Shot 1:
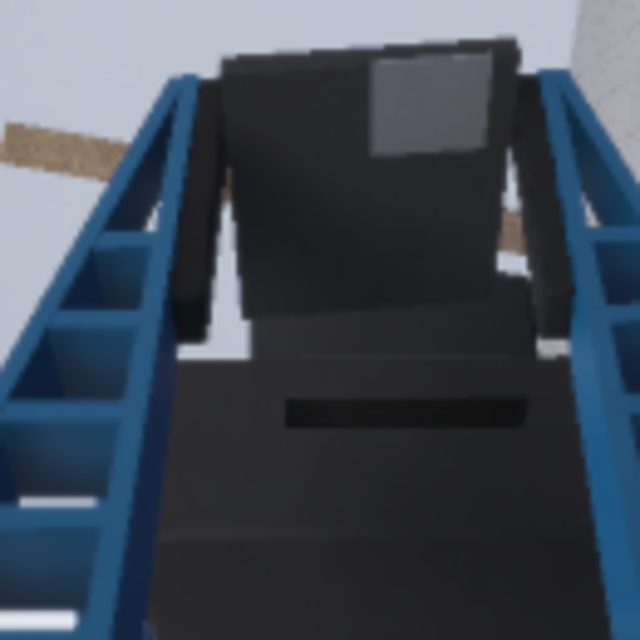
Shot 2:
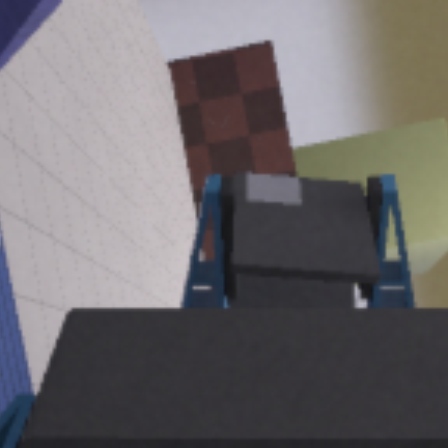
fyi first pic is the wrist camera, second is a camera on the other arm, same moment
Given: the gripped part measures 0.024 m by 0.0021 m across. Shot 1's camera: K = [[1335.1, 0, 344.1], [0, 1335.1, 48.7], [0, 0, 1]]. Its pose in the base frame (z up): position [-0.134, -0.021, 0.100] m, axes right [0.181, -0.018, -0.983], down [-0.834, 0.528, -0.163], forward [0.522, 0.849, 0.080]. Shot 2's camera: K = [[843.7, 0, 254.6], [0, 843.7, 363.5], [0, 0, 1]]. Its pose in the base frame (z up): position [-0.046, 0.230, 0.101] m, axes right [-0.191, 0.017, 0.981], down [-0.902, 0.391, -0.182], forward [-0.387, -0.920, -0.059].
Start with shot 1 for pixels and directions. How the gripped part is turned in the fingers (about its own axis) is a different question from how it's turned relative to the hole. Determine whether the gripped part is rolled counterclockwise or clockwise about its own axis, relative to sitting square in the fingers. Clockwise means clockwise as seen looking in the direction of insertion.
counterclockwise

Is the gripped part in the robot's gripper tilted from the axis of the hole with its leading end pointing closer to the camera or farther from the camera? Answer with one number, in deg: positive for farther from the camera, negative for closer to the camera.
-3

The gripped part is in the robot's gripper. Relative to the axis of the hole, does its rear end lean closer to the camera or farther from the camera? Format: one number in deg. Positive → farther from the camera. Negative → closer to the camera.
+3

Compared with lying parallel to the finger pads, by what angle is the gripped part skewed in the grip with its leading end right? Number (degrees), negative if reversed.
-1

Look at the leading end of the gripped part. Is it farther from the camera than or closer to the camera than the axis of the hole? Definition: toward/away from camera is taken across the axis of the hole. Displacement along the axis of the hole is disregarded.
farther

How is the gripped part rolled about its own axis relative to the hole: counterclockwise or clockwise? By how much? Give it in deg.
6° counterclockwise

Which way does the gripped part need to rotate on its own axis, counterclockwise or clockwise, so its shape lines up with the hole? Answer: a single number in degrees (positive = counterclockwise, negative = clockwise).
-6

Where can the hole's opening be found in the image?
(407, 412)

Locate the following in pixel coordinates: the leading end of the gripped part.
(366, 302)

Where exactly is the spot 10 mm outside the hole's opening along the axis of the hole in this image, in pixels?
(408, 359)

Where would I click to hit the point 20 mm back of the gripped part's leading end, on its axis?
(368, 157)

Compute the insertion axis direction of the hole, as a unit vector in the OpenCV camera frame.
[0.02, 0.71, 0.70]

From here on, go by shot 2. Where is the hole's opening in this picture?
(281, 345)

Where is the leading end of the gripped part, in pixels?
(306, 274)

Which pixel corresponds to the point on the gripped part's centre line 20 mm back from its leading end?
(301, 213)

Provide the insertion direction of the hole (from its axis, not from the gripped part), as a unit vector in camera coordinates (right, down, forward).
[-0.02, 0.60, -0.80]

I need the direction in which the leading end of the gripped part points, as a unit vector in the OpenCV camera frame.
[0.00, 0.63, -0.77]

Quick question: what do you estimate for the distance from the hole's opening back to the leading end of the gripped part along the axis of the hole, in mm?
17

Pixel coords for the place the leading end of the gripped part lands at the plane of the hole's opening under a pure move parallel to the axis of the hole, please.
(309, 334)

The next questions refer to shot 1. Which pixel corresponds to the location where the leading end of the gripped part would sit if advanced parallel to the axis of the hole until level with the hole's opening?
(368, 396)
